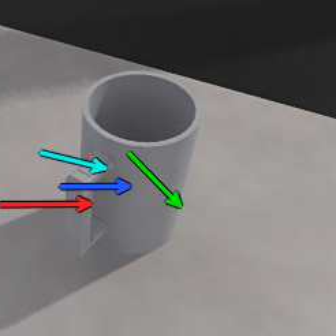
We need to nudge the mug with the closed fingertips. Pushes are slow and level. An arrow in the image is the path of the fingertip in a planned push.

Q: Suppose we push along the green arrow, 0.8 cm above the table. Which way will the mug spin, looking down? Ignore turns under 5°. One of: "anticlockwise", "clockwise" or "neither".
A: clockwise
